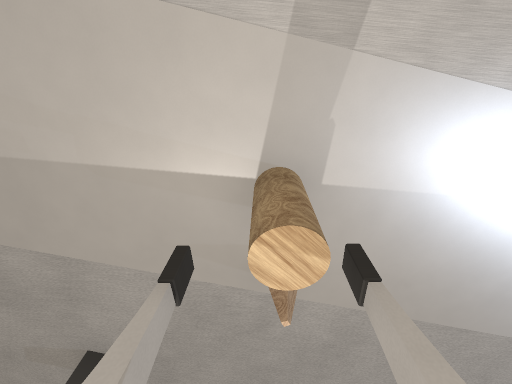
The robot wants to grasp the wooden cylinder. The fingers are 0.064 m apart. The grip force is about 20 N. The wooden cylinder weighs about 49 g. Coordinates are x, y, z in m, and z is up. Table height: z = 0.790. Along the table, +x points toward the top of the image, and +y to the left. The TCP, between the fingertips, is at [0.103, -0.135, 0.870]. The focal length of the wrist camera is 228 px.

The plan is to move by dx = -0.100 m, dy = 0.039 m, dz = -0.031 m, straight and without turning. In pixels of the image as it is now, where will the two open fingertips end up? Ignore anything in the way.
[168, 334] and [254, 335]

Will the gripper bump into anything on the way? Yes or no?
Yes

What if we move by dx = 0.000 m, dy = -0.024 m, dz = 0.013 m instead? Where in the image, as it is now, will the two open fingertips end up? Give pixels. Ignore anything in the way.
[245, 282] and [420, 281]

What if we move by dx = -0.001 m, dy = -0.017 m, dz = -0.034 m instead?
[239, 217] and [353, 215]

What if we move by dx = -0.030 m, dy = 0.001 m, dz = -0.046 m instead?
[215, 246] and [311, 244]
